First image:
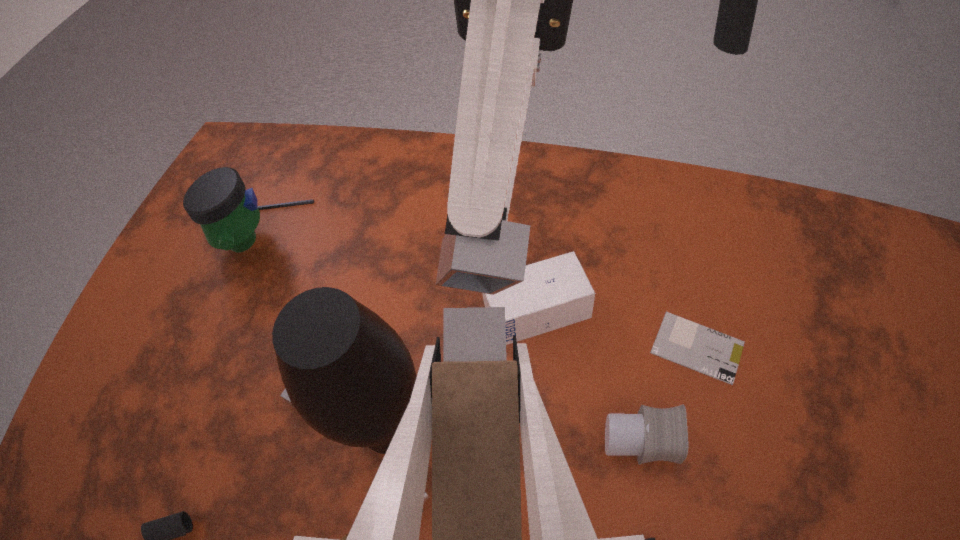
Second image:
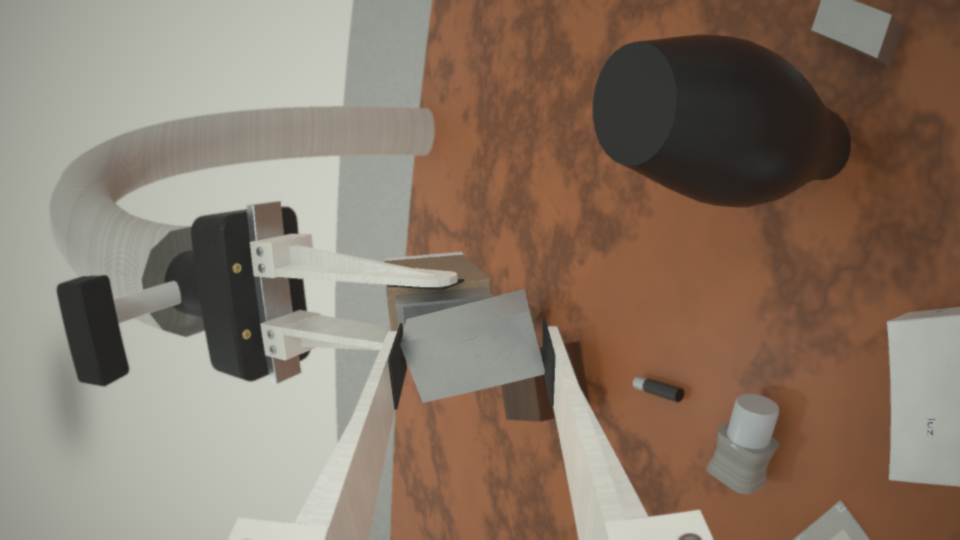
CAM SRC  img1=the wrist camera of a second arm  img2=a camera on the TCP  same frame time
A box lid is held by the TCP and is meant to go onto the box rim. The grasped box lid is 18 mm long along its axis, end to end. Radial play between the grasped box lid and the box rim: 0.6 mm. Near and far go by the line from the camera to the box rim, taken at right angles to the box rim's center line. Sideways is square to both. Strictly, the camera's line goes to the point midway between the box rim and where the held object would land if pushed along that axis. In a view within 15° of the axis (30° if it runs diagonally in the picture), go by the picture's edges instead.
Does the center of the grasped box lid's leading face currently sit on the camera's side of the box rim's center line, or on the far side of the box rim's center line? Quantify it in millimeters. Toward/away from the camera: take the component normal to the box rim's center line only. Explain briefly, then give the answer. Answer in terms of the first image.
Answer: The first image: leading end at (475, 283), box rim at (476, 324)
The second image: leading end at (474, 333), box rim at (447, 323)
Let g be the gap along the axis, d the offset away from the first image's camera, and s the offset to the right in the first image
s ≈ -0.2 mm
In the first image it looks 14.1 mm out along the axis: 0.96 g - 0.28 d = 14.1
In the second image it looks 6.7 mm across the axis (right is positive): 0.94 d - 0.34 s = 6.7
Solving: g = 16.7 mm, d = 7.1 mm
So: 7.1 mm to the far side
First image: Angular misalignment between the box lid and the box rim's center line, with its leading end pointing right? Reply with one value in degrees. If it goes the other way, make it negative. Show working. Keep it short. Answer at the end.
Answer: Leading end at (475, 283)
10 mm back along its center line: (479, 255)
If it were straight, that would be at (474, 257)
The difference has a component of 4.2 px right
At about 2.87 px/mm, that's 4.2 / 2.87 = 1.5 mm
Its rear end leans asin(1.5 / 10) = 9° that way, so its leading end points left
So: -9
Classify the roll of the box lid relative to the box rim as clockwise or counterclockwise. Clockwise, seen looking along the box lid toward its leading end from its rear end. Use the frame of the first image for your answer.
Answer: counterclockwise
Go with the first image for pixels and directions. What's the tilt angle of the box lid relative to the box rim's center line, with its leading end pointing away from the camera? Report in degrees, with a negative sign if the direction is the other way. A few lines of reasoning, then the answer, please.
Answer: Leading end at (475, 283)
10 mm back along its center line: (479, 255)
If it were straight, that would be at (474, 257)
The difference has a component of 2.3 px towards the camera
At about 1.14 px/mm, that's 2.3 / 1.14 = 2.0 mm
Its rear end leans asin(2.0 / 10) = 12° that way, so its leading end points away from the camera
So: +12
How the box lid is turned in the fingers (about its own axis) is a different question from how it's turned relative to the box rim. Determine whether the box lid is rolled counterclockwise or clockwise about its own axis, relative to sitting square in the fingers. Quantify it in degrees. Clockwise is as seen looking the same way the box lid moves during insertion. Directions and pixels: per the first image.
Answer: 14 deg counterclockwise
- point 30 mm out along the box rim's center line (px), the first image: (475, 239)
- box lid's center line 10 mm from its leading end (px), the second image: (473, 347)
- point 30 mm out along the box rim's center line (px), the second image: (460, 349)
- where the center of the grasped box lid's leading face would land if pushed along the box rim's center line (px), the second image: (465, 320)
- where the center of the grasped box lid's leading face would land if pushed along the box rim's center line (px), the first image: (475, 330)
